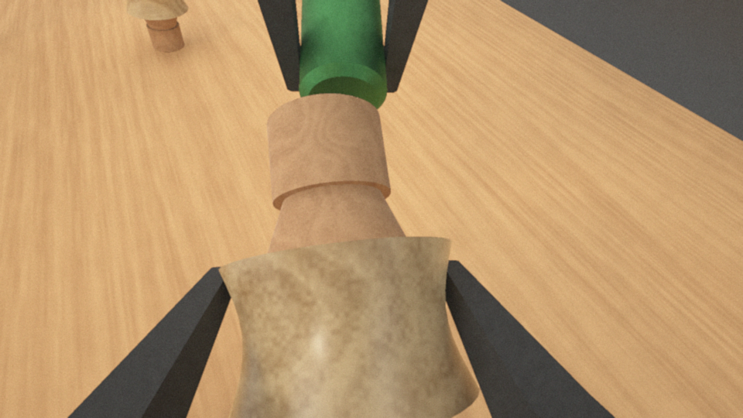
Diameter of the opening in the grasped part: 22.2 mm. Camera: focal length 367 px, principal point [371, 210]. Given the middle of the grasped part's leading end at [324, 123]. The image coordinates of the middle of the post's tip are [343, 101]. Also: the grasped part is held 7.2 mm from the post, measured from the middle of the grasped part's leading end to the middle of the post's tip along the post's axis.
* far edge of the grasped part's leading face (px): [325, 146]
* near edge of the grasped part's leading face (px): [323, 93]
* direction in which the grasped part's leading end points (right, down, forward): [-0.13, -0.97, 0.22]
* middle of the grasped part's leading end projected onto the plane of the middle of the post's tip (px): [324, 97]
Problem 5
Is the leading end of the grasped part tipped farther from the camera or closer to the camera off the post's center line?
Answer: closer
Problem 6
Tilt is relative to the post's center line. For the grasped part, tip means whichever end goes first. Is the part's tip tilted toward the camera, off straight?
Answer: Yes.
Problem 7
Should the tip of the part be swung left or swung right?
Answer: It should be swung right.
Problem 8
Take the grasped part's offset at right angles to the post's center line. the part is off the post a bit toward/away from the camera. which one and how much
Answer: toward, 1.4 mm
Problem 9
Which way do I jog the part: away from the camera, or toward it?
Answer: away
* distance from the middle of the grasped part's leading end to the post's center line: 4.6 mm
